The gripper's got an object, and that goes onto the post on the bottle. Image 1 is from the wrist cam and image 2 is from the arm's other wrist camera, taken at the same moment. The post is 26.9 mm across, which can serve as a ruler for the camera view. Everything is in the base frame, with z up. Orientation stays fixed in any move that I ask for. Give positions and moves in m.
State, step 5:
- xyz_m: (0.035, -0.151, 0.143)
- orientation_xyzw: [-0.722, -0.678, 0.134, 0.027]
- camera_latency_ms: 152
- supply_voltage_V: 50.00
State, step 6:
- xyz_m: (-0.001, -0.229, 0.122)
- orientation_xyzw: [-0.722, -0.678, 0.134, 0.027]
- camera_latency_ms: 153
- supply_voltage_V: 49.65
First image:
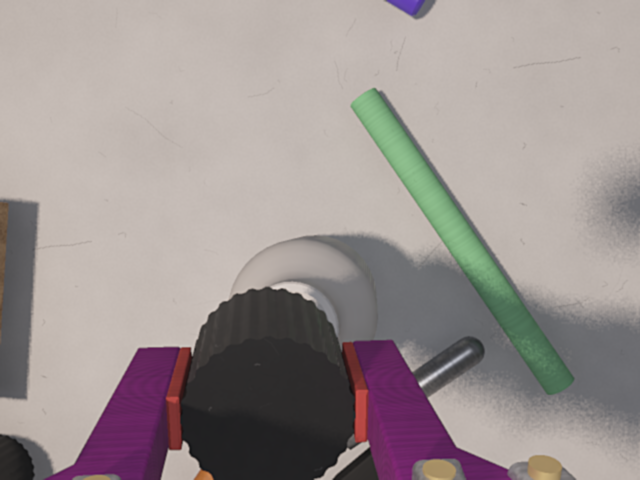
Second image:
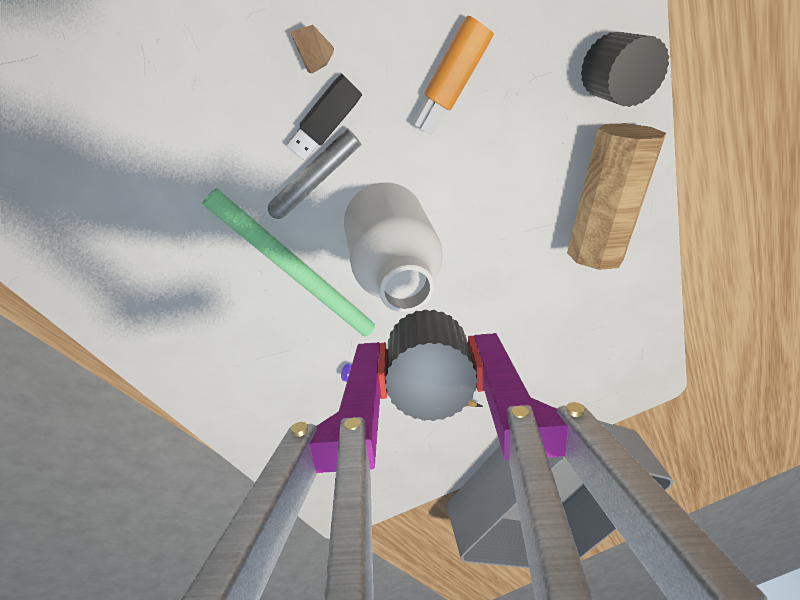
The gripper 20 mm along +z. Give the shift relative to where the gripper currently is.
(0.000, 0.000, 0.020)
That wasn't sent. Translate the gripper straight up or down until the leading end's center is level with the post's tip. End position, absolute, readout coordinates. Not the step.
(-0.001, -0.229, 0.082)
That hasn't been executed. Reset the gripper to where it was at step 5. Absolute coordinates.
(0.035, -0.151, 0.143)
